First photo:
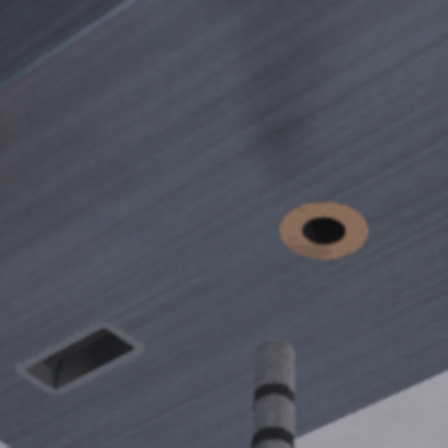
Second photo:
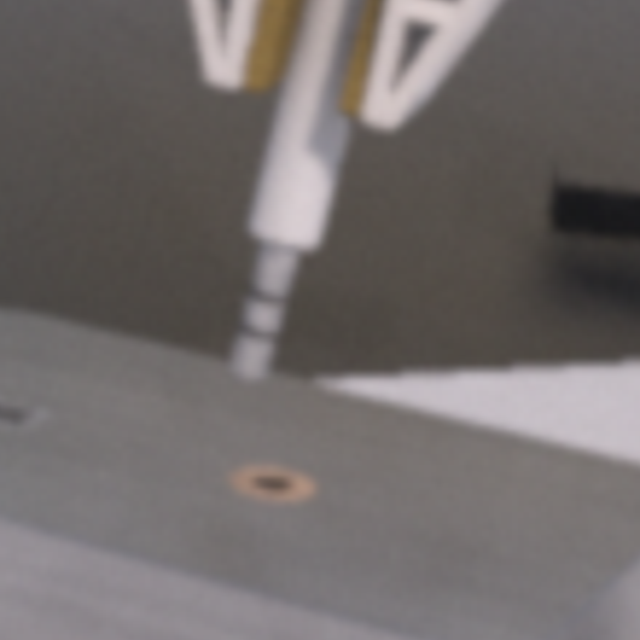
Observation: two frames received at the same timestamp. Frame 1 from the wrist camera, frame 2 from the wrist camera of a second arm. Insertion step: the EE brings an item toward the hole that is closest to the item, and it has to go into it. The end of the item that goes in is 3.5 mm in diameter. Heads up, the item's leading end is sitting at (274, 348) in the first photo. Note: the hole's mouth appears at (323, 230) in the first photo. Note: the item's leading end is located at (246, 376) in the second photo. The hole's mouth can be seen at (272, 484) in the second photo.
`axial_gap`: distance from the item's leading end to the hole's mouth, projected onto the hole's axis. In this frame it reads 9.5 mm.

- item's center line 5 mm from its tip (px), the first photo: (273, 406)
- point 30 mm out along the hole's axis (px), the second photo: (317, 176)
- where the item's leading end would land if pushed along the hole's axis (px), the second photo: (234, 469)
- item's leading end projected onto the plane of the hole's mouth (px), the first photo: (278, 244)
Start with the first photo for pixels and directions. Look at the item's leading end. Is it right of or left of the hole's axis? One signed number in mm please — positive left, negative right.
4.4
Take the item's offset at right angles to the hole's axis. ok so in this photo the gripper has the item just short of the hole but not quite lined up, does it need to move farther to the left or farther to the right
farther to the right
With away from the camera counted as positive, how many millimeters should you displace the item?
-2.2 mm
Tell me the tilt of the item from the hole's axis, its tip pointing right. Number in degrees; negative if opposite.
-1
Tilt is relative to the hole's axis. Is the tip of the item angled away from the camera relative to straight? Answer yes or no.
yes
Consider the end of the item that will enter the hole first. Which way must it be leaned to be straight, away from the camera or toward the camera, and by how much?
Toward the camera, 7°
